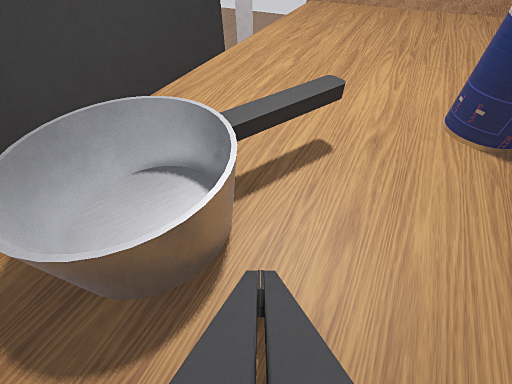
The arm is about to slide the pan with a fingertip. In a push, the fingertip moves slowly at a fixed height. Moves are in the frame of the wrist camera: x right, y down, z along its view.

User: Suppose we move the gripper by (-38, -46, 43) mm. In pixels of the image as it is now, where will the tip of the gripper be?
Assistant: (211, 204)

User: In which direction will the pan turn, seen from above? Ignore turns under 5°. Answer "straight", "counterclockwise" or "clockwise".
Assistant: counterclockwise
